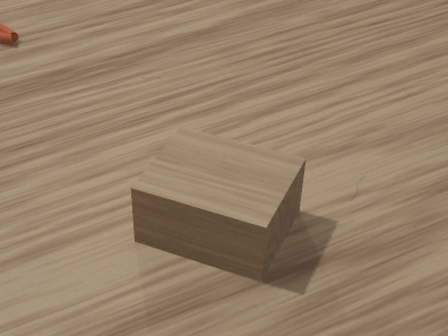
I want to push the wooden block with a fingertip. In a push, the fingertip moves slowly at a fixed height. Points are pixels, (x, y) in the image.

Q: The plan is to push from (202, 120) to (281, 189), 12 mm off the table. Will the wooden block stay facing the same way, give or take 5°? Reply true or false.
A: false
